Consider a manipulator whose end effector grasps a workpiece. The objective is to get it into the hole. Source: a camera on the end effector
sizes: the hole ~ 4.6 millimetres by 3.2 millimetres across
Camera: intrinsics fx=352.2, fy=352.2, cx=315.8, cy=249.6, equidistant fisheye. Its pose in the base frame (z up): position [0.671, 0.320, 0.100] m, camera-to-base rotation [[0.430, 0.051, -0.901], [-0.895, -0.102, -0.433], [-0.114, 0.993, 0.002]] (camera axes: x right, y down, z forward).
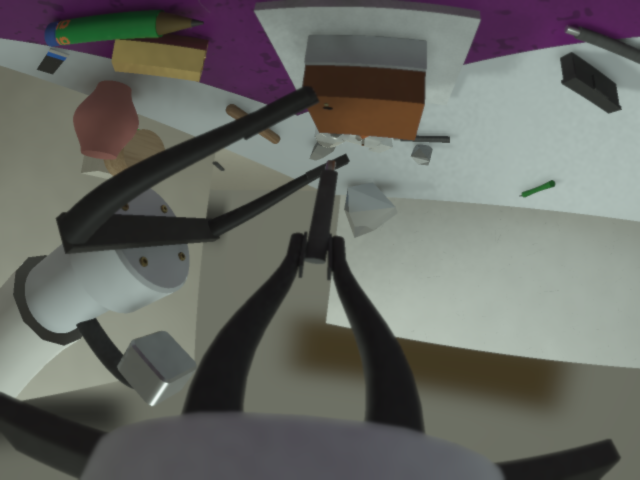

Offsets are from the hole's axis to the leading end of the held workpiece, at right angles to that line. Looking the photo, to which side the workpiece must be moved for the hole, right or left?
Left
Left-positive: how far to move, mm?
4 mm
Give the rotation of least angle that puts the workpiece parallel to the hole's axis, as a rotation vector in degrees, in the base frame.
[13, -20, 0]
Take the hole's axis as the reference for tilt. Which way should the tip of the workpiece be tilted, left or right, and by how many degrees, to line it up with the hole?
Left, 2.8 degrees
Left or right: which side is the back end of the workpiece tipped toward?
Left
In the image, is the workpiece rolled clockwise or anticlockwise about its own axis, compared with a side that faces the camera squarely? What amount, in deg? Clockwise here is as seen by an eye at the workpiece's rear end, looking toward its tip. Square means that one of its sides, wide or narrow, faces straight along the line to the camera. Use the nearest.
Hard to tell from this view: somewhere between 25.0 degrees clockwise and 25.0 degrees anticlockwise. I'd look again from closer, or from another side.
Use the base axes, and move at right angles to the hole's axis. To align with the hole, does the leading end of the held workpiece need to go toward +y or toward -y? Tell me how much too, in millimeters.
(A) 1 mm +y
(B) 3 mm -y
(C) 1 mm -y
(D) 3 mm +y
D
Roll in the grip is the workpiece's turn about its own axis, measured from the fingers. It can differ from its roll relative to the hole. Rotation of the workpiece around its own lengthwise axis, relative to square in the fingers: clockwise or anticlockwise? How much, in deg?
Hard to tell from this view: probably between 9.0 degrees clockwise and 41.0 degrees anticlockwise. A closer look or another angle would help.
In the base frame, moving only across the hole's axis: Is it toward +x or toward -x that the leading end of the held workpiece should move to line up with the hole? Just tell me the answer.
-x
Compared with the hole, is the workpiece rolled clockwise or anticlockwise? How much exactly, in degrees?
Unclear from this view: somewhere between 46.0 degrees clockwise and 4.0 degrees anticlockwise. I'd look again from closer, or from another side.
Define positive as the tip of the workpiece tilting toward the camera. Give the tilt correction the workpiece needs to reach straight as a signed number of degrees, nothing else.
23.8
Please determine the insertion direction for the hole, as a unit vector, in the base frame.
[0.00, 0.00, -1.00]
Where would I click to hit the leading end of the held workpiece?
[331, 162]
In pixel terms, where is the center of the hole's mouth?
[327, 108]
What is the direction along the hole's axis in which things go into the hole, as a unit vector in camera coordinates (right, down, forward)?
[0.11, -0.99, 0.00]
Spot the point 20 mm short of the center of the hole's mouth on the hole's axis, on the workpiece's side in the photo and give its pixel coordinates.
[322, 150]
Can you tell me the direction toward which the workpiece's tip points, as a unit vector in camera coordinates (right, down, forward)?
[0.15, -0.90, 0.40]
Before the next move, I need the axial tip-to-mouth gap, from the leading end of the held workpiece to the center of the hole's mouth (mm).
25 mm
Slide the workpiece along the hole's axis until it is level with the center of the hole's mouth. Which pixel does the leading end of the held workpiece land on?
[337, 108]
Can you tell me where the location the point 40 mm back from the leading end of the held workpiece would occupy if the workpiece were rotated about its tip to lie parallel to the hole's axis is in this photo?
[320, 255]
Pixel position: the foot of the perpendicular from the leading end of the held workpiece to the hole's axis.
[321, 161]
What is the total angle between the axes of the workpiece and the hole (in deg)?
24.0 degrees
